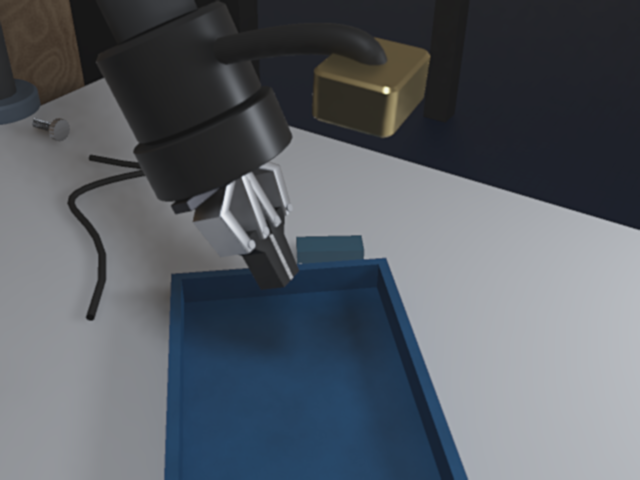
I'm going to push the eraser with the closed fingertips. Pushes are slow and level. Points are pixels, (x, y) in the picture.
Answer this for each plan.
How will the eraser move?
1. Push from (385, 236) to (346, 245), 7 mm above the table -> It slides along with almost no turn.
